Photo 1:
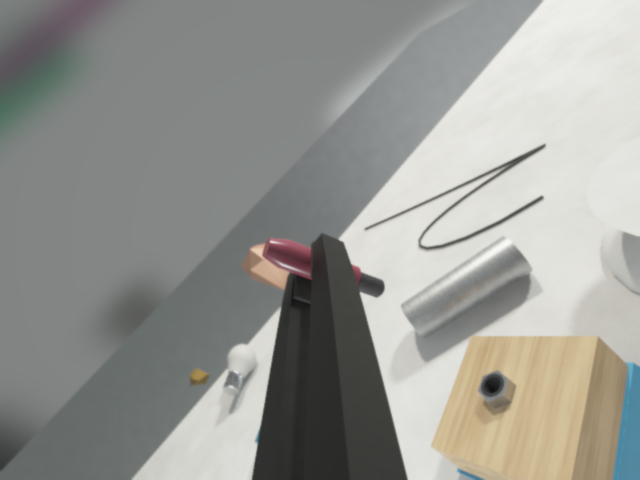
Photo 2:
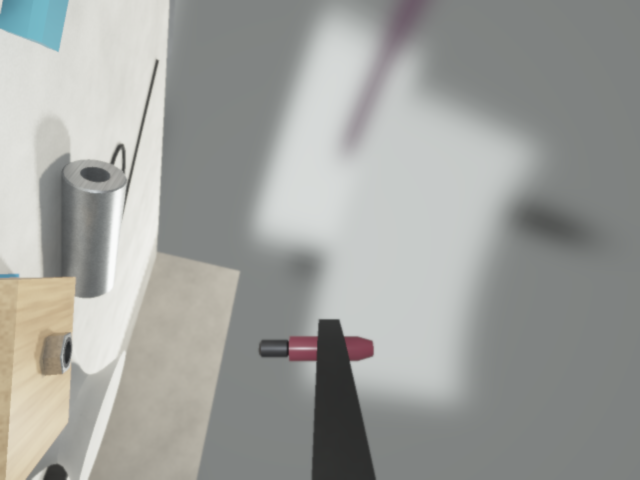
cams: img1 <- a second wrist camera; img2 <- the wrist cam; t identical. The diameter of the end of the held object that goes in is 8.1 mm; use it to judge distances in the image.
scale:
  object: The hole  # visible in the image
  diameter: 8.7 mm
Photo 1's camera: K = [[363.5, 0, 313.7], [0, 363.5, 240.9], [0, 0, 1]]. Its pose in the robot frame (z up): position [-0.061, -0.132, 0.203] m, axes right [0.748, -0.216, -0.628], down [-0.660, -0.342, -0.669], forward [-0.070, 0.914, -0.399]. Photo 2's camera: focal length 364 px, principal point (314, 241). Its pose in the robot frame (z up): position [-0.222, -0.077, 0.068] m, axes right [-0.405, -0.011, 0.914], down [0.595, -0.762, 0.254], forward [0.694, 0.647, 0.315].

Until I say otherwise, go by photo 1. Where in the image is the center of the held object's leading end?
(380, 289)
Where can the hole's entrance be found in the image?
(492, 385)
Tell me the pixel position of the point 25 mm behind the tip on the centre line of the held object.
(330, 270)
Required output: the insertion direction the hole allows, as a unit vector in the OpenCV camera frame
[0.75, 0.63, 0.20]
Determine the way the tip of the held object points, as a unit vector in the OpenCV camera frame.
[0.87, 0.34, 0.35]
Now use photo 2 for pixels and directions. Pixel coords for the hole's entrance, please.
(67, 352)
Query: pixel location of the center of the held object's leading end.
(259, 348)
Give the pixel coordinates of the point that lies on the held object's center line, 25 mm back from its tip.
(313, 348)
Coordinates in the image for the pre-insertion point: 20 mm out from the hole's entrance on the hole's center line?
(123, 348)
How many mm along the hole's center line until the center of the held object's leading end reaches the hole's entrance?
76.9 mm
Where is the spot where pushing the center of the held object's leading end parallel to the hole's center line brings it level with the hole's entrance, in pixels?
(65, 363)
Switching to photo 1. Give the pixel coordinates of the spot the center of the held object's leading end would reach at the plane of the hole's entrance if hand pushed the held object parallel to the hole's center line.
(498, 389)
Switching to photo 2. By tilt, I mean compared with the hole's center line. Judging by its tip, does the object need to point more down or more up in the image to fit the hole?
down
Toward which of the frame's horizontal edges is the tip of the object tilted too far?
Toward the top edge
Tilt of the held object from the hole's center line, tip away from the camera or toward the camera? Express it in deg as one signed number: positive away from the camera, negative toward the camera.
19.8
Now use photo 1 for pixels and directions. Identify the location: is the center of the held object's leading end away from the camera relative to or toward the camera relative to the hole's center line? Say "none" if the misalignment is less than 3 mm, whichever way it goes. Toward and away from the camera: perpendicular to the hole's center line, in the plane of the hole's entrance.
toward
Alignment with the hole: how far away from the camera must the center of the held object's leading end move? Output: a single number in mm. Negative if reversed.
4.2
